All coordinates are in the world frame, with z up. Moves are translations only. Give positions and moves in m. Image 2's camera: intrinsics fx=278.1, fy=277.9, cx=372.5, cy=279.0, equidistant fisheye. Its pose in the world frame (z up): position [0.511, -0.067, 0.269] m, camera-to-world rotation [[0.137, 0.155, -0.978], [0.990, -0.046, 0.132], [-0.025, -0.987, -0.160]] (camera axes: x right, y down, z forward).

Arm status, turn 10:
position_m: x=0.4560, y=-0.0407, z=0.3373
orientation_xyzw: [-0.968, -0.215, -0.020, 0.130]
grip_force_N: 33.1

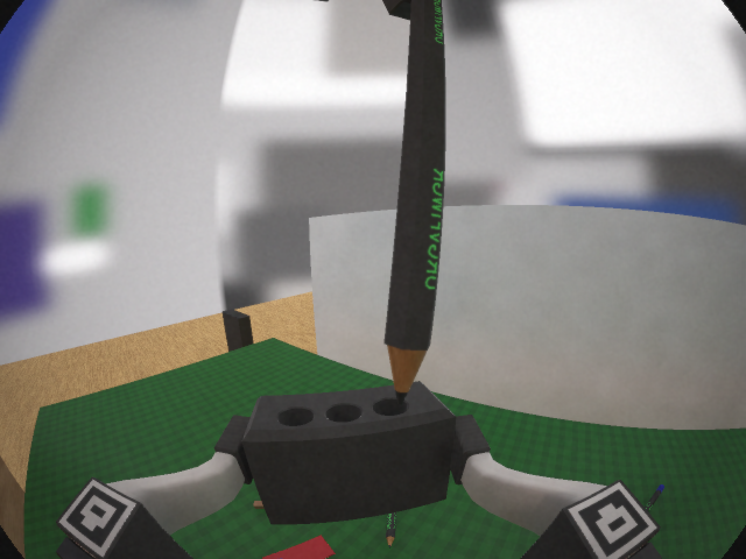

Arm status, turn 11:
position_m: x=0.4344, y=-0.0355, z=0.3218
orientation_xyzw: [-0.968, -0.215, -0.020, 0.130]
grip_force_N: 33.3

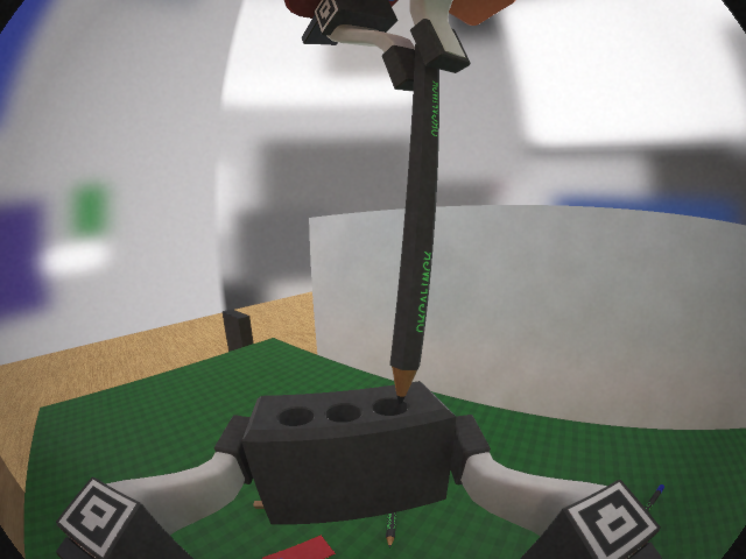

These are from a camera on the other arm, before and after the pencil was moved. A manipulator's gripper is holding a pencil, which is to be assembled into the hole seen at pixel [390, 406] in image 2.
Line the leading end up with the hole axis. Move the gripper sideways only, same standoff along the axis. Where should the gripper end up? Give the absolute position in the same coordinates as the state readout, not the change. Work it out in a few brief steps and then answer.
Now at x=0.4344, y=-0.0355, z=0.3218
Move by x=0.0003, y=-0.0028, z=0.0000
x: 0.4344 + 0.0003 = 0.4347
y: -0.0355 - 0.0028 = -0.0383
z: 0.3218 + 0.0000 = 0.3218
Final answer: x=0.4347, y=-0.0383, z=0.3218
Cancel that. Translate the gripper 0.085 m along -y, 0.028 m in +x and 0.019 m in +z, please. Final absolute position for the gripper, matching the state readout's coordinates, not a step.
x=0.4624, y=-0.1205, z=0.3408
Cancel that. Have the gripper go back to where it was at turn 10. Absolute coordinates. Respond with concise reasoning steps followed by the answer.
Now at x=0.4344, y=-0.0355, z=0.3218
Move by x=0.0216, y=-0.0052, z=0.0155
x: 0.4344 + 0.0216 = 0.4560
y: -0.0355 - 0.0052 = -0.0407
z: 0.3218 + 0.0155 = 0.3373
Final answer: x=0.4560, y=-0.0407, z=0.3373
